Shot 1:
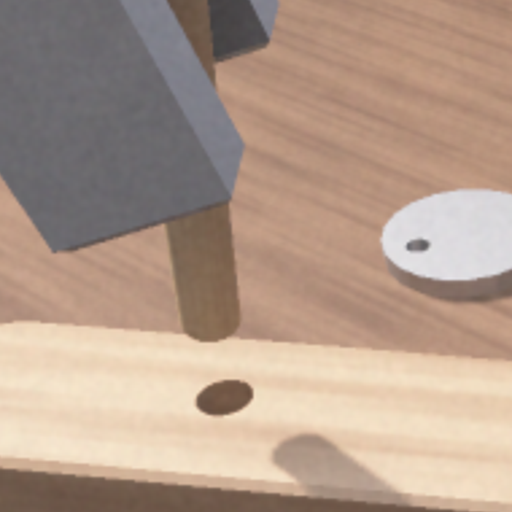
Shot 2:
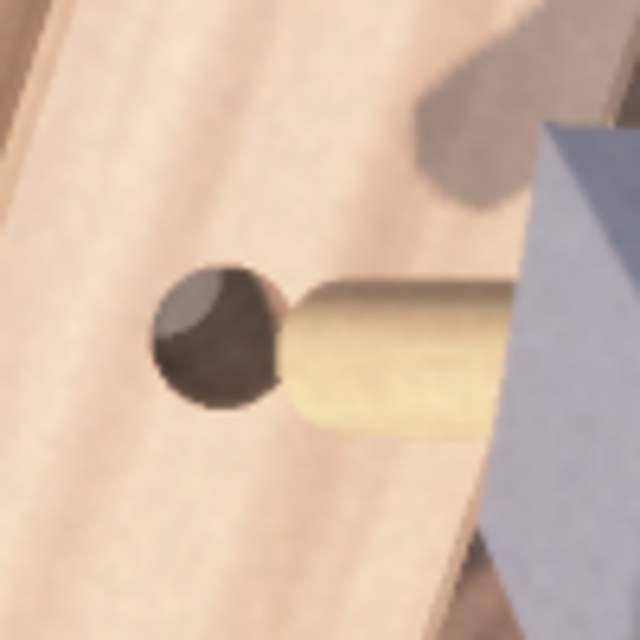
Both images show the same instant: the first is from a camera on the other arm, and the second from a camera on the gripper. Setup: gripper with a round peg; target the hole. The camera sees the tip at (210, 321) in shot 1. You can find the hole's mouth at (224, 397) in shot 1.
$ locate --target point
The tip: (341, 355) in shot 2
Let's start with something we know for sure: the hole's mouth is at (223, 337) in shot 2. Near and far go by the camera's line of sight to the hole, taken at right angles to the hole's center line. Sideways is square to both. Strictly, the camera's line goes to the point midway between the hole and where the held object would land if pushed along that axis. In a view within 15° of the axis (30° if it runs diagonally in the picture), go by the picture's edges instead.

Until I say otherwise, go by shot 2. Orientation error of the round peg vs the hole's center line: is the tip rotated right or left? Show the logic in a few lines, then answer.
Tip at (341, 355)
10 mm back along its center line: (471, 360)
If it were straight, that would be at (392, 399)
The difference has a component of 80.8 px right
At about 27.59 px/mm, that's 80.8 / 27.59 = 2.9 mm
Its rear end leans asin(2.9 / 10) = 17° that way, so its tip points left
So: left
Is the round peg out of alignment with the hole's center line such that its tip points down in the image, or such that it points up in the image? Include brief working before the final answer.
Tip at (341, 355)
10 mm back along its center line: (471, 360)
If it were straight, that would be at (392, 399)
The difference has a component of 36.4 px up in the image
At about 27.22 px/mm, that's 36.4 / 27.22 = 1.3 mm
Its rear end leans asin(1.3 / 10) = 7° that way, so its tip points down in the image
So: down
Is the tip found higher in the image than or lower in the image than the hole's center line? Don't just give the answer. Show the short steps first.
Tip at (341, 355), hole at (223, 337)
Gap along the axis ≈ 11.8 mm
Pushed straight in, it lands at (287, 310)
Its miss has a component of 27.1 px up in the image
Scale that way ≈ 23.81 px/mm
Offset = 27.1 / 23.81 = 1.1 mm
So: higher
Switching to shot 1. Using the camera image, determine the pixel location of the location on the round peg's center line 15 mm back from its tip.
(197, 222)
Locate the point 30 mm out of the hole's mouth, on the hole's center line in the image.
(160, 149)
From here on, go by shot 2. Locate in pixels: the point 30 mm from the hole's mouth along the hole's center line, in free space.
(361, 471)
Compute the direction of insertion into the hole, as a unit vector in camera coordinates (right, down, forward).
[0.00, -0.13, 0.99]
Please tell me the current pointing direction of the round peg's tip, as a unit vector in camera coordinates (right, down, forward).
[-0.29, 0.01, 0.96]
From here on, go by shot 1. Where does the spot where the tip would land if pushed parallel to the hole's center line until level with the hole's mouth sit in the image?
(233, 412)
